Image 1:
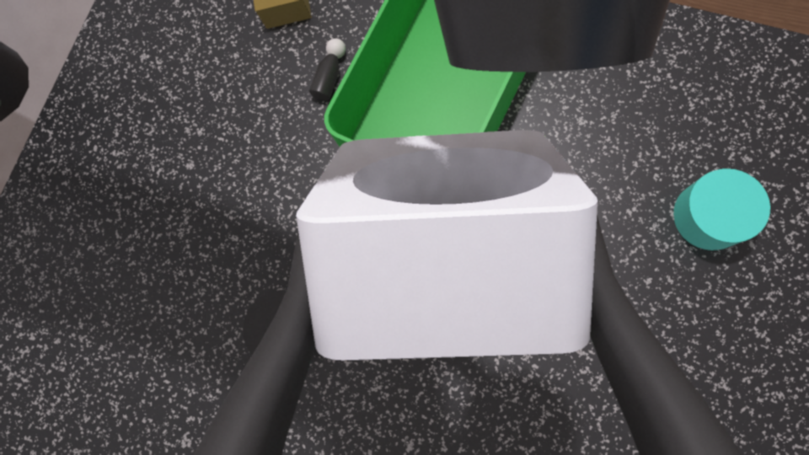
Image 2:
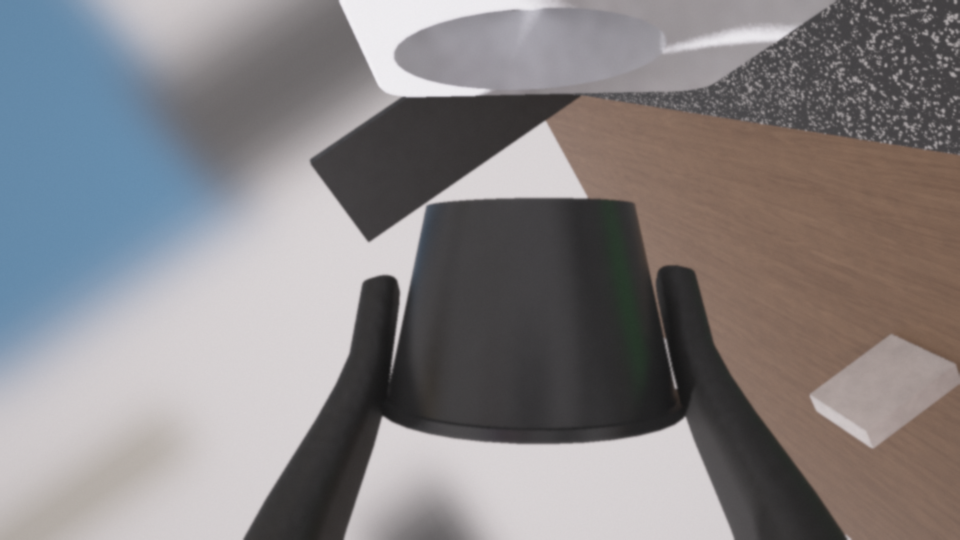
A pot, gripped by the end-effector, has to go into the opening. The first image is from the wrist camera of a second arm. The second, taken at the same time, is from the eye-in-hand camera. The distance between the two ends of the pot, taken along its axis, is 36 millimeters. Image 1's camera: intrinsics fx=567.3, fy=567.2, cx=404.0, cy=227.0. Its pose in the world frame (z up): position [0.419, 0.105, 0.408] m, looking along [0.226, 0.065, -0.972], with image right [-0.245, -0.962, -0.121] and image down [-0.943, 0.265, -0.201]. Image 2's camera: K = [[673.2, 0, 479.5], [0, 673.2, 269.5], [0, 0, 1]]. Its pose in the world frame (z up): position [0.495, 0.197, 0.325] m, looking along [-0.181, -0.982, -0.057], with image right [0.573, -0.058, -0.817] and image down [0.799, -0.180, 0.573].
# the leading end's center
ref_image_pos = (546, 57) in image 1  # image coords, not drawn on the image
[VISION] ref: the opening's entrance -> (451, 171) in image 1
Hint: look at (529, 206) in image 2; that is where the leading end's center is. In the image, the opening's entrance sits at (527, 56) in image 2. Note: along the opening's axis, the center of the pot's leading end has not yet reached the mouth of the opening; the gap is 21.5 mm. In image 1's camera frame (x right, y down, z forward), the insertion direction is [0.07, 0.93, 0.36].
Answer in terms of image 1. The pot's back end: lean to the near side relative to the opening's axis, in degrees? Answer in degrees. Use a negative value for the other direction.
1
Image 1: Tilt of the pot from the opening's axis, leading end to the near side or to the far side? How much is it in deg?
1 deg to the far side
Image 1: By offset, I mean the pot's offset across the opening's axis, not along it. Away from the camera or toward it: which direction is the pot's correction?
Toward the camera.
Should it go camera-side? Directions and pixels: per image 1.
Yes.
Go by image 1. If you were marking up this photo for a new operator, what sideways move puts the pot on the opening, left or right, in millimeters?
Left, 19.3 mm
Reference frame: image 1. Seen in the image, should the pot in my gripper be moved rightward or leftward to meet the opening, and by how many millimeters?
Leftward, 19.3 mm
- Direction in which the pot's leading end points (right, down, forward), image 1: [0.07, 0.92, 0.39]
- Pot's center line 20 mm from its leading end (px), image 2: (529, 314)
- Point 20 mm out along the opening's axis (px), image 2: (531, 187)
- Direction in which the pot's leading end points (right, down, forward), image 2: [0.00, -1.00, -0.02]
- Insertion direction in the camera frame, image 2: [-0.03, -1.00, -0.02]
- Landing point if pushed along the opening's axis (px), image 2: (526, 88)
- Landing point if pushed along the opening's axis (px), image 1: (544, 164)
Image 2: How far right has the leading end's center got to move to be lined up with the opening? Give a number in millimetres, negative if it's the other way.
0.4
